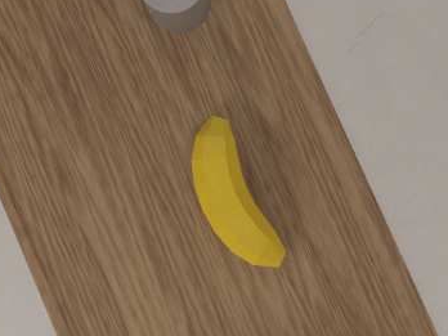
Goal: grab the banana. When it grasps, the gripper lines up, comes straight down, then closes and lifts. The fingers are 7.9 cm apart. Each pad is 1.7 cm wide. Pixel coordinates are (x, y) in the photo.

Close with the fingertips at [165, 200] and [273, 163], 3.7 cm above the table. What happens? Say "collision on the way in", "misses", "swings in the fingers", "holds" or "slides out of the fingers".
misses
